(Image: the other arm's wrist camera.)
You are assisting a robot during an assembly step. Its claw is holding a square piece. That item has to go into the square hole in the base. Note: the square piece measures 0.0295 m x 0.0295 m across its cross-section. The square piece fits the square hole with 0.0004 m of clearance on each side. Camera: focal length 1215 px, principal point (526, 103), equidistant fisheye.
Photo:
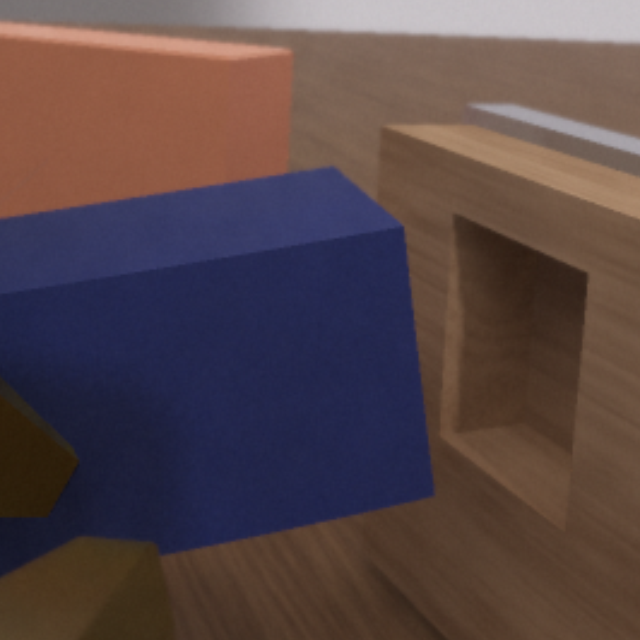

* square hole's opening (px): (505, 364)
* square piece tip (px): (380, 321)
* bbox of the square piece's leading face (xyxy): [333, 165, 435, 496]
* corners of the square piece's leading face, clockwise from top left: (333, 165), (404, 226), (435, 496), (362, 393)

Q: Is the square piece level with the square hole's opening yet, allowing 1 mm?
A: no
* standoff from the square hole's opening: 16 mm
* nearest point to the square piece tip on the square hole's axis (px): (379, 379)
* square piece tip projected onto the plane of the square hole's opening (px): (507, 309)

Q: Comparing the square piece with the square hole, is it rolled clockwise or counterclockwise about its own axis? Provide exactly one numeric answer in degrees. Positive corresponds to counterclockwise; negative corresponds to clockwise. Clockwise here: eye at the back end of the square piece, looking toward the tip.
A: 0

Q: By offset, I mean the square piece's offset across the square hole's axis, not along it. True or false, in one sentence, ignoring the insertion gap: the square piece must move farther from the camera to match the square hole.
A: True, it must move farther from the camera.

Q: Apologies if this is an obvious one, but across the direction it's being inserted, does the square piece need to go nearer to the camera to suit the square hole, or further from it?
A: further

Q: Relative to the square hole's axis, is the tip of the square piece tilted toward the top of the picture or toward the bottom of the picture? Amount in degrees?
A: up, 6°

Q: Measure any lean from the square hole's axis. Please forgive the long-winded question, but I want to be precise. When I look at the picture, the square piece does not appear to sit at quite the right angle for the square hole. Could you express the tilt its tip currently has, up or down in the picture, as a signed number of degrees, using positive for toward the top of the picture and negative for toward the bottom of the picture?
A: +6°

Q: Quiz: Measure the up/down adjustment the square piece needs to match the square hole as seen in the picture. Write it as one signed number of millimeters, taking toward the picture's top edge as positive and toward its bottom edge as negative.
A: -6 mm

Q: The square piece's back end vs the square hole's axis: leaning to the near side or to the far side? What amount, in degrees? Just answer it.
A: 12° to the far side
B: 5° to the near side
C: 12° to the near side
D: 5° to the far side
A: A

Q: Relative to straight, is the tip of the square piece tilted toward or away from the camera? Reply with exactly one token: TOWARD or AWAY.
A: TOWARD
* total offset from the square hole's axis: 7 mm
